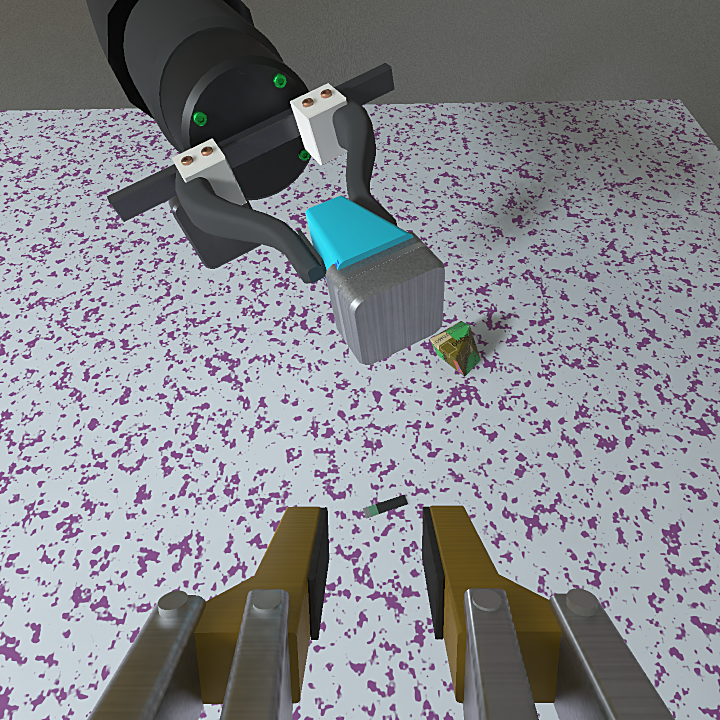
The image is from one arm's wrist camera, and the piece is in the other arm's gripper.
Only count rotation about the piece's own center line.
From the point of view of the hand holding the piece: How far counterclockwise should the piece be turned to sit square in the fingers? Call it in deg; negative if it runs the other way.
-6
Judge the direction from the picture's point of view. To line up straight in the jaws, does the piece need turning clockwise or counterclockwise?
counterclockwise
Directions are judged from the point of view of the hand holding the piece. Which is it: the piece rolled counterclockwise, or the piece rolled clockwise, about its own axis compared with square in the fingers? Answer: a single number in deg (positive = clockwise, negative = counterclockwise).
-6
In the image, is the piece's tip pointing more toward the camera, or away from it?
toward
